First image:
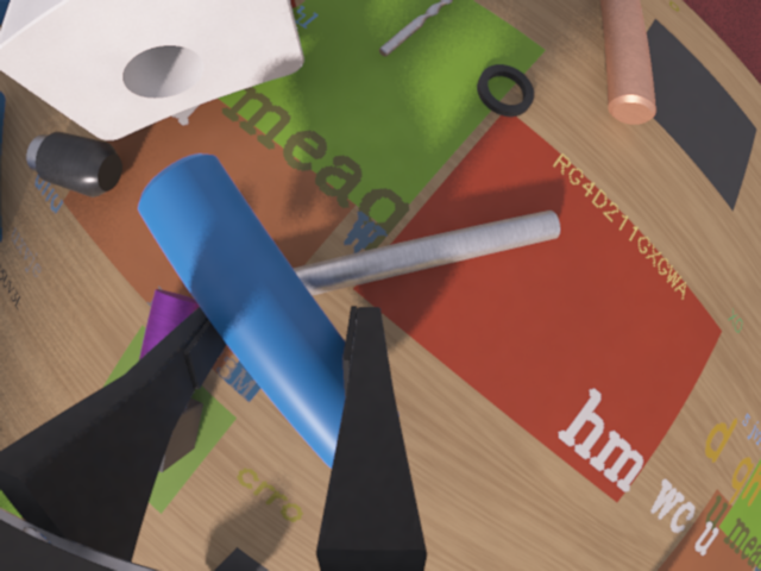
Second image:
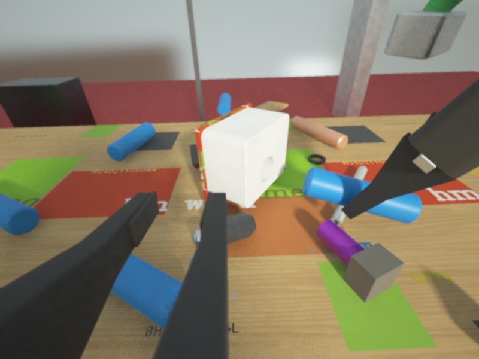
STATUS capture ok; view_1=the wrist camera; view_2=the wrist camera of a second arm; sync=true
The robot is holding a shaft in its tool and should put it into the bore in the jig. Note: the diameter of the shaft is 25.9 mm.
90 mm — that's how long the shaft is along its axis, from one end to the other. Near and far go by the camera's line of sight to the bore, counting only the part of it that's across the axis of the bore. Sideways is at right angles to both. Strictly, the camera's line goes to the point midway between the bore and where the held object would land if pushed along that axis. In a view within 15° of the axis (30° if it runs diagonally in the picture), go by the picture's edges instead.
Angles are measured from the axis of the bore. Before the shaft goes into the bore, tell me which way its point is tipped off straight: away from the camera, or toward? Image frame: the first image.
Toward
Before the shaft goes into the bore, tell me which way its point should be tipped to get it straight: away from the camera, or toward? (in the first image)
Away
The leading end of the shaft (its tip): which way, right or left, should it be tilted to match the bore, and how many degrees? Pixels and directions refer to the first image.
Right, 23°
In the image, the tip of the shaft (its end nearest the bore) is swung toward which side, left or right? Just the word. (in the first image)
left
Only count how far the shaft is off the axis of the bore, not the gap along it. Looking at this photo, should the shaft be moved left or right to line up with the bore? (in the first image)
It should be moved left.
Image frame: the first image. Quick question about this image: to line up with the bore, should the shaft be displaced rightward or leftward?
It should be displaced leftward.
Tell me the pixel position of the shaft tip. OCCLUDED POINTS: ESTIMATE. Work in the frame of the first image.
(175, 179)
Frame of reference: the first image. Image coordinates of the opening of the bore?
(163, 73)
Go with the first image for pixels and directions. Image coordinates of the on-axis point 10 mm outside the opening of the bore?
(164, 98)
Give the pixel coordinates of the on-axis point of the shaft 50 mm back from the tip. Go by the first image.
(278, 331)
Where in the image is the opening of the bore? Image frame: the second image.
(267, 169)
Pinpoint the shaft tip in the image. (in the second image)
(306, 180)
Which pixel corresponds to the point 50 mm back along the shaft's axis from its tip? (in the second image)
(364, 196)
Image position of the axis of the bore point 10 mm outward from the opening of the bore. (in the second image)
(276, 172)
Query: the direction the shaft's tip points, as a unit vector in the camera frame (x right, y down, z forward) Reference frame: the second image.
[-0.96, -0.27, 0.09]
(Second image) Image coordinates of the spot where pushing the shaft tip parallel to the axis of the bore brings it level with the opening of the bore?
(267, 169)
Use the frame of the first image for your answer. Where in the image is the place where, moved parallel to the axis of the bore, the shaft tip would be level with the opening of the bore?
(166, 72)
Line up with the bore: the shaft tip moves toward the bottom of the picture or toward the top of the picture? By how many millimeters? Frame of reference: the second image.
down, 0.5 mm
